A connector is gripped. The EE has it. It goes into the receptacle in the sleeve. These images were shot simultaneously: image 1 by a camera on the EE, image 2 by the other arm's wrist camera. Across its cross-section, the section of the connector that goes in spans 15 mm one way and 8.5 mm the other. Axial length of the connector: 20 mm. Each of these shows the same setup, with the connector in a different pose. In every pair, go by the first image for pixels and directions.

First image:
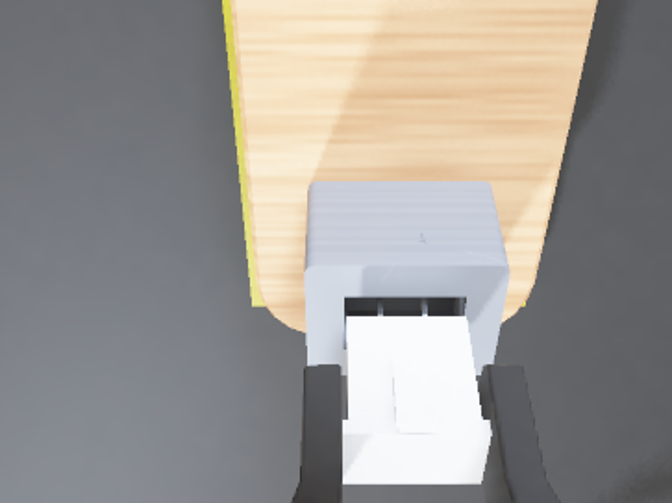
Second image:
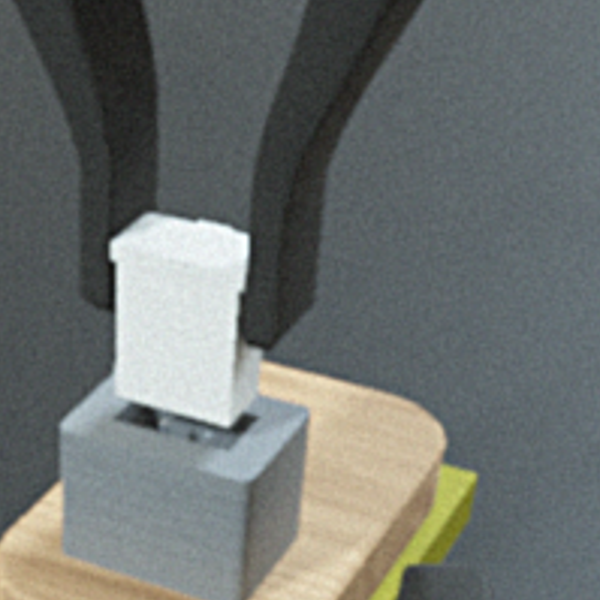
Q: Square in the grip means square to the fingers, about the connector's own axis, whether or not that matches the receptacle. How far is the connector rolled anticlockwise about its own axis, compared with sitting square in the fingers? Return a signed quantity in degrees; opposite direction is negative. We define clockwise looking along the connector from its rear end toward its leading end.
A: 0
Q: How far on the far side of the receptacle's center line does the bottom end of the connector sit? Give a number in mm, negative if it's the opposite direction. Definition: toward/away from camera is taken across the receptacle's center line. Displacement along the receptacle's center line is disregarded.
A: 0.0
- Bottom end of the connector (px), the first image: [404, 339]
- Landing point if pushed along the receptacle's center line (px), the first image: [403, 323]

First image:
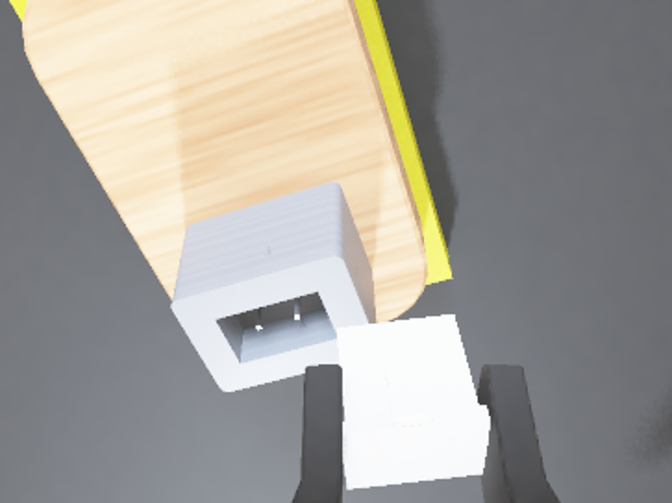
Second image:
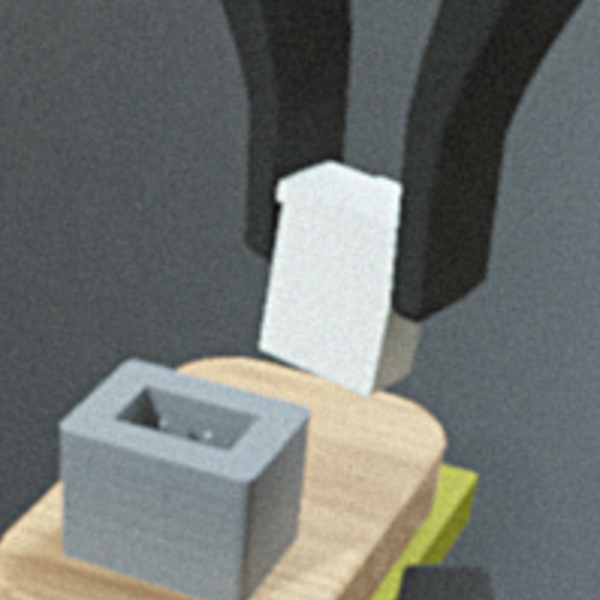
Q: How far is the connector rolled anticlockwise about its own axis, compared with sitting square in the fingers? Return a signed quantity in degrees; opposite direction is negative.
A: 6
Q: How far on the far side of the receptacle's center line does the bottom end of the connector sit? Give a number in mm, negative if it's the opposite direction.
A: -6.7
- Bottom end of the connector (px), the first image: [396, 346]
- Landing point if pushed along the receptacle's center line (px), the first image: [391, 290]

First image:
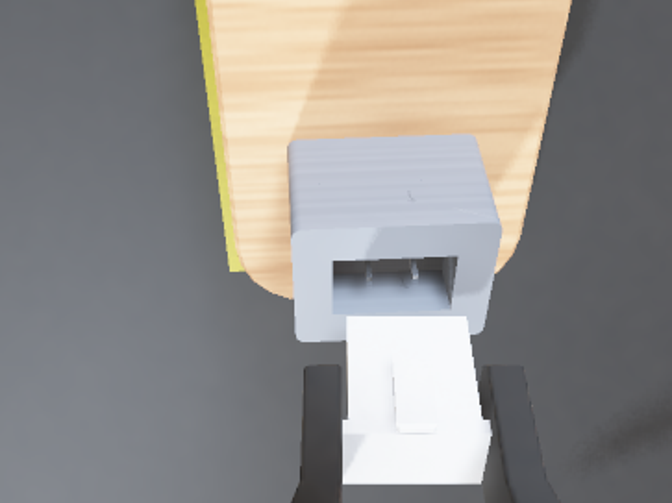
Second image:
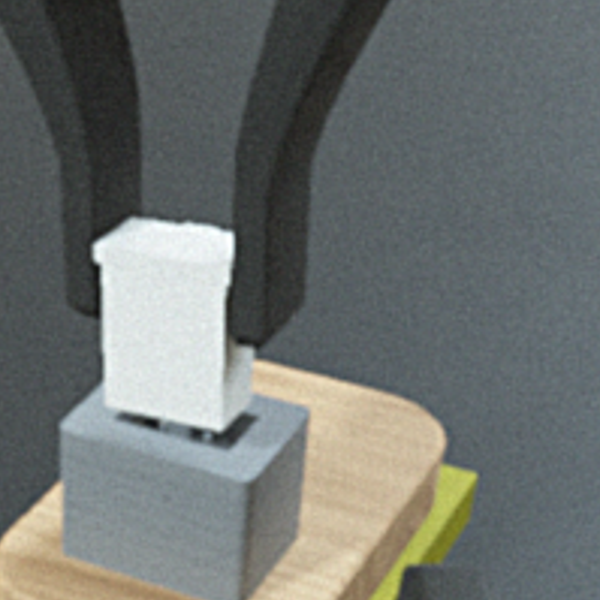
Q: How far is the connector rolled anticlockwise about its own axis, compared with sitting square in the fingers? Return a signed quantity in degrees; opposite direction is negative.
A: 0
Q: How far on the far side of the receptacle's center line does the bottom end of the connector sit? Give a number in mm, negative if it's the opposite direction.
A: 5.1
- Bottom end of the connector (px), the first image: [404, 339]
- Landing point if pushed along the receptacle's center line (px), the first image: [400, 313]

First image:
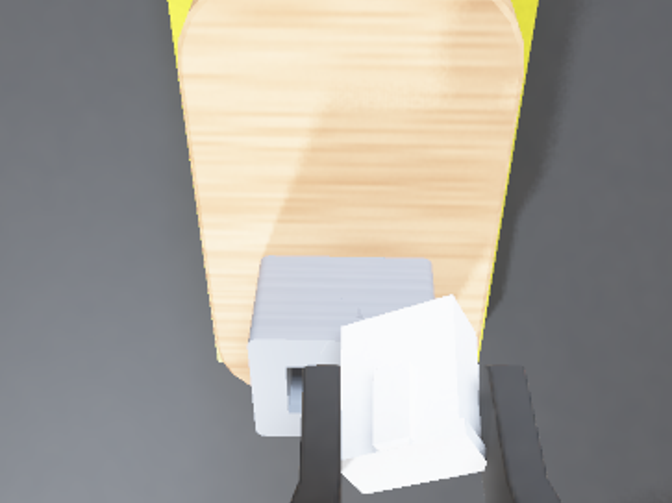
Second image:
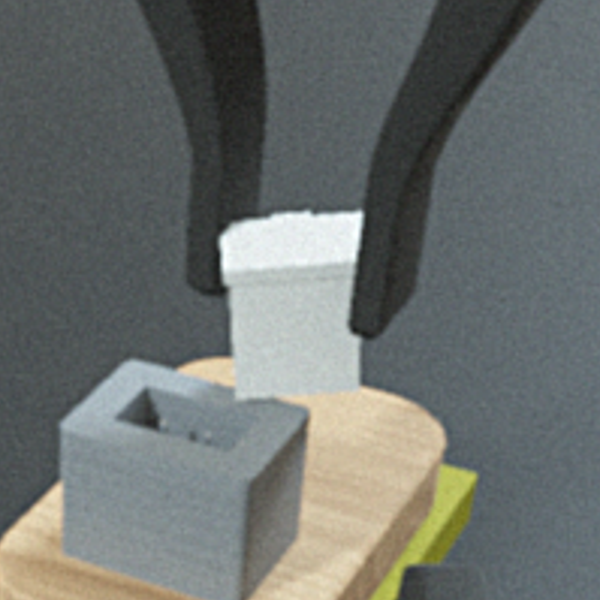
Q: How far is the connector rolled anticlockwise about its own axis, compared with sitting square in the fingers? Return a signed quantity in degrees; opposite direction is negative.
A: 27
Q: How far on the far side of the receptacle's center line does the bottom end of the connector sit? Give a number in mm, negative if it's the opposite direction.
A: -13.1
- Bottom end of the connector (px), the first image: [409, 328]
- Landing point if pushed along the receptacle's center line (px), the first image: [408, 320]
